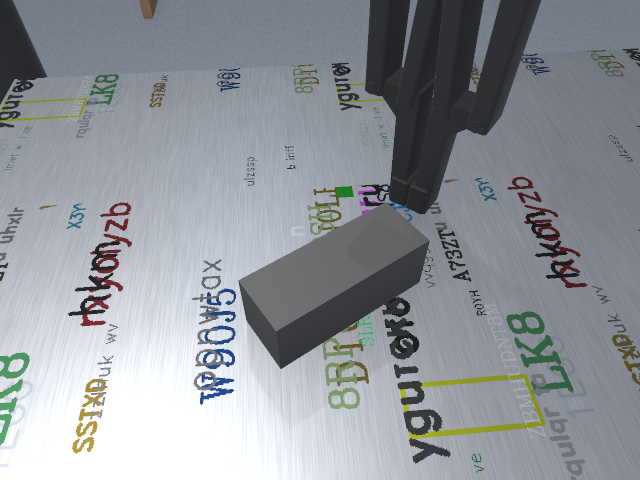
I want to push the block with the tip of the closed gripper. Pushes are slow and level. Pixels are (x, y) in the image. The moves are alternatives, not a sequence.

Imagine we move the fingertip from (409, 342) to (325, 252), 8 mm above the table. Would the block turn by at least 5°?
Yes

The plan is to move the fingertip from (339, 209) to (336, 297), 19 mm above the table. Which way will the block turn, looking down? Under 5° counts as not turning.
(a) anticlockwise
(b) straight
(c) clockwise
c

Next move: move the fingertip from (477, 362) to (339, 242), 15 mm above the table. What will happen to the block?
It slides, and turns counterclockwise by about 50° (seen from above).

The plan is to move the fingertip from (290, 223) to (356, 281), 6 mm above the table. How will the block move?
It slides, and turns clockwise by about 40° (seen from above).

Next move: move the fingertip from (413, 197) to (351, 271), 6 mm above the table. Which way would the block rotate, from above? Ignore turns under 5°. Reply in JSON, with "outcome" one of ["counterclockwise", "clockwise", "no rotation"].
{"outcome": "no rotation"}

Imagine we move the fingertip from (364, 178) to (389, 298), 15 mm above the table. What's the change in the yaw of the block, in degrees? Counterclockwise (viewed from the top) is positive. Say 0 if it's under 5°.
-59

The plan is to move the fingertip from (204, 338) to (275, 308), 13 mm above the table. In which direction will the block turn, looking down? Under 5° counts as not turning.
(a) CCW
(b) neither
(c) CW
b

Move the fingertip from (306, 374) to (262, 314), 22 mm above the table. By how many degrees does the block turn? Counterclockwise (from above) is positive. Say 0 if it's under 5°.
-26

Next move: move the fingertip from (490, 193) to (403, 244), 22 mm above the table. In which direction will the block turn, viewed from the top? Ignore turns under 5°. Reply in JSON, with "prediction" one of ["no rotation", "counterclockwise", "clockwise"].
{"prediction": "no rotation"}
